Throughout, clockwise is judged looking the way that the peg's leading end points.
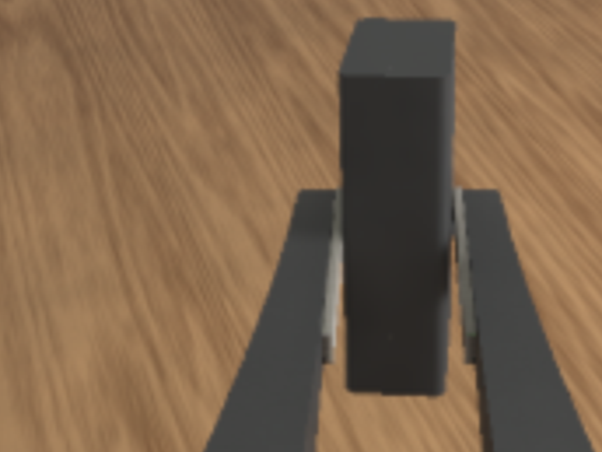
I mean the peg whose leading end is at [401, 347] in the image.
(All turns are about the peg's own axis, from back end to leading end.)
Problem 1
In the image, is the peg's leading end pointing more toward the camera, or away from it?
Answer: Away
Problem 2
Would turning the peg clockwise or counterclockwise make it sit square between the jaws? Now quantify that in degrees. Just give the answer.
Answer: Counterclockwise, 4.1 degrees
